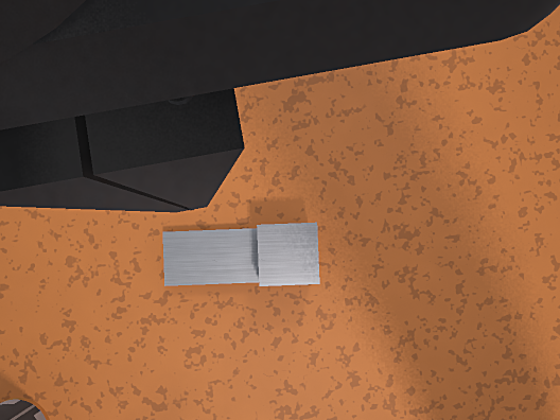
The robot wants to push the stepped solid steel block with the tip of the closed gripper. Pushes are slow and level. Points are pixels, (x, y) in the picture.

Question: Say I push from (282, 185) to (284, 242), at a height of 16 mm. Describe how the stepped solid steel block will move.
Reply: It slides, and turns clockwise by about 15° (seen from above).
